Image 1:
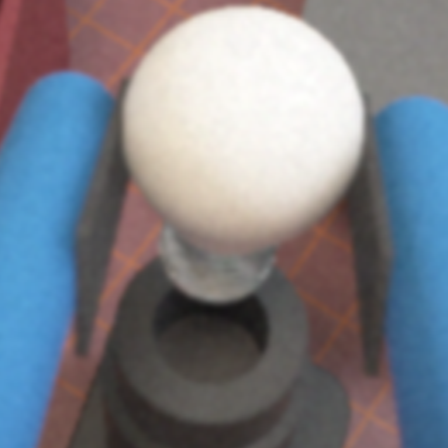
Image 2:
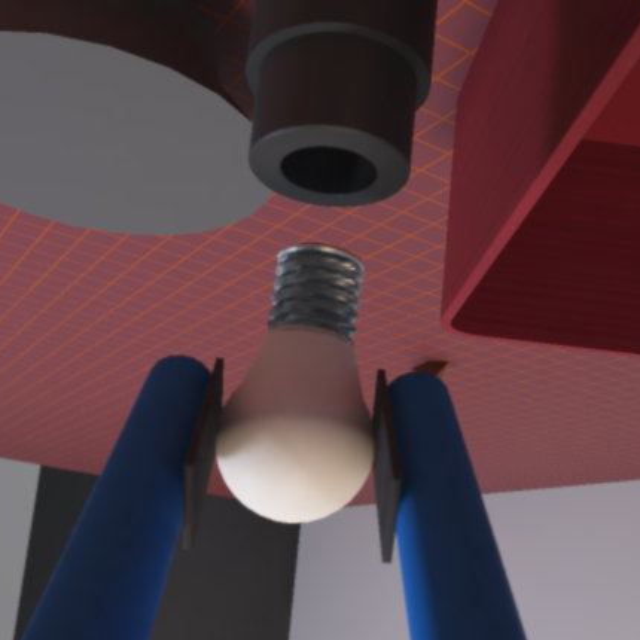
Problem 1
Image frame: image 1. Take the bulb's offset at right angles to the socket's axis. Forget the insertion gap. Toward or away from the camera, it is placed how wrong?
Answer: Too far away from the camera

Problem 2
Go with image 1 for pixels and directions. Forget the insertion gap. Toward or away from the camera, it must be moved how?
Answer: Toward the camera

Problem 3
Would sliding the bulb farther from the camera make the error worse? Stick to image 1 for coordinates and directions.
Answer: Yes

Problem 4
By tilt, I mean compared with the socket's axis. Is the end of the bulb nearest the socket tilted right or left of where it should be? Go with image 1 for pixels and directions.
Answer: left
